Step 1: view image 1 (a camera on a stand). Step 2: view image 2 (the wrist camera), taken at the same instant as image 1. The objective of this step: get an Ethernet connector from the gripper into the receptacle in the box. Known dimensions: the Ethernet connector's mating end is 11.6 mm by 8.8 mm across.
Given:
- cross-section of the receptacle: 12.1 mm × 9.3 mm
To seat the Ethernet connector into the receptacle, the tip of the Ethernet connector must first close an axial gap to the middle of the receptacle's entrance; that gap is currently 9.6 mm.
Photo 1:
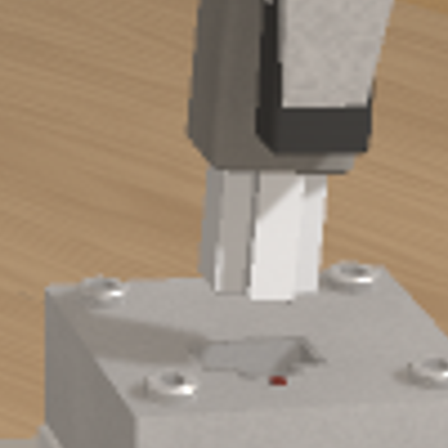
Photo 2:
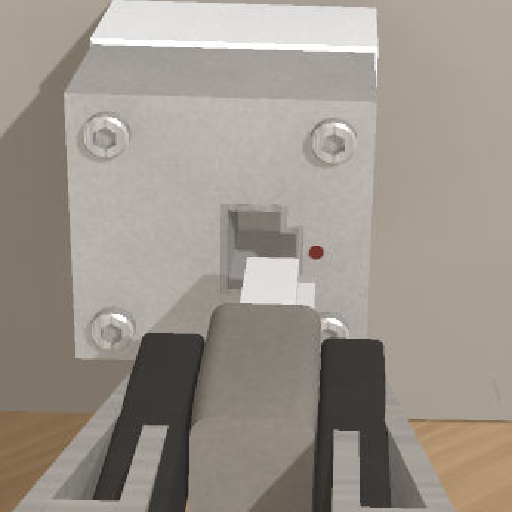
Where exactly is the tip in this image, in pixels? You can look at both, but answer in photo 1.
(256, 283)
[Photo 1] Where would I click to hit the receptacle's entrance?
(255, 354)
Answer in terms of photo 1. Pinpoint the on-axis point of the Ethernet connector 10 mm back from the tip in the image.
(264, 198)
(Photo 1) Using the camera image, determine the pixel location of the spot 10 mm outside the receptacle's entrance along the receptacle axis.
(256, 269)
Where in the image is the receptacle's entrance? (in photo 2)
(253, 250)
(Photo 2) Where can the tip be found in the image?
(271, 298)
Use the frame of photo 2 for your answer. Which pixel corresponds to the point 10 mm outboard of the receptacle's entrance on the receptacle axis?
(247, 293)
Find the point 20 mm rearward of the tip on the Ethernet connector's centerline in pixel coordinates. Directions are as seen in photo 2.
(261, 391)
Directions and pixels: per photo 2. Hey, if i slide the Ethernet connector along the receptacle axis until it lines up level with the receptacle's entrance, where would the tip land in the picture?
(276, 256)
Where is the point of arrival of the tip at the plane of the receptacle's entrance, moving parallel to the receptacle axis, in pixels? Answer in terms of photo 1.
(255, 365)
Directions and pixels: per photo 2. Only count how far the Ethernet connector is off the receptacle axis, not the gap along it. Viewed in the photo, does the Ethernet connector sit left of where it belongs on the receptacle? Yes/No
No
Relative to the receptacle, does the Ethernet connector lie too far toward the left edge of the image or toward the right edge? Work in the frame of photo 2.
It lies too far toward the right edge.
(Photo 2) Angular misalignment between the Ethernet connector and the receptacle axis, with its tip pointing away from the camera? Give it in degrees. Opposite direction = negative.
5
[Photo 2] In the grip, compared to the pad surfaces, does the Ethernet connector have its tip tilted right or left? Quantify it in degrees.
1 degree left
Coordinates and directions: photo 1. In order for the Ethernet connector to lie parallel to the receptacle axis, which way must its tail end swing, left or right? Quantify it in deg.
5 degrees left
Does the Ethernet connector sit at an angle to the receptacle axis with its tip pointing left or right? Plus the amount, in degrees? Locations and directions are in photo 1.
5 degrees left
